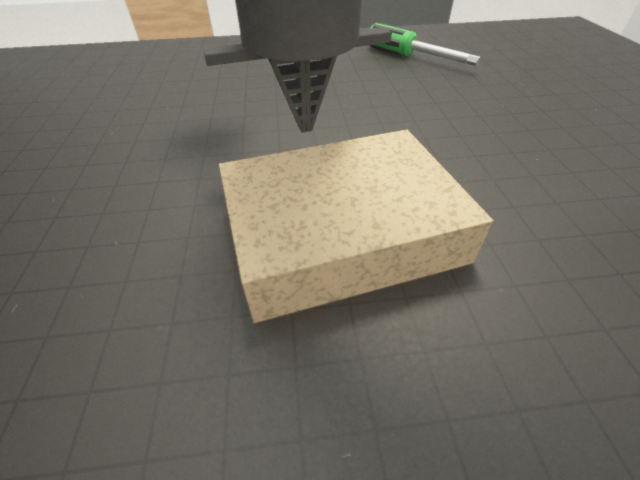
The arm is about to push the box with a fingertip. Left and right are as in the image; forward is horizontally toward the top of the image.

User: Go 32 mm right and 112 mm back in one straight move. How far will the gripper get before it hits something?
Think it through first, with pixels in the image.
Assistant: Path of the gripper's tip: [305, 128] to [367, 249]
Height above the table: 23 mm to 23 mm
After 31 mm, a finger hits the box at [314, 146].
Answer: About 31 mm
